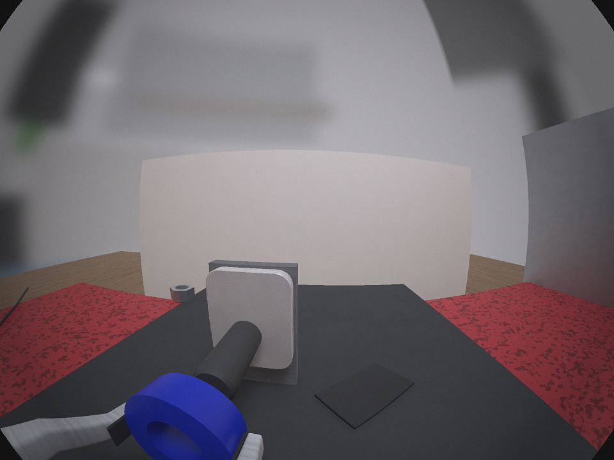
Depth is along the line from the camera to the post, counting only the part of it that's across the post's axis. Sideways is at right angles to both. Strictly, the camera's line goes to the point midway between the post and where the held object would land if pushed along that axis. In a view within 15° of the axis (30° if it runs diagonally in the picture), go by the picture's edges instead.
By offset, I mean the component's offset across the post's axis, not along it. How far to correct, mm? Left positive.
1 mm

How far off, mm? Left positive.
-1 mm

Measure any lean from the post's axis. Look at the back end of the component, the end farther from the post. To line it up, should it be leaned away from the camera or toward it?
Away

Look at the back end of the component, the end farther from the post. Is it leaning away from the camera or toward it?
Toward it
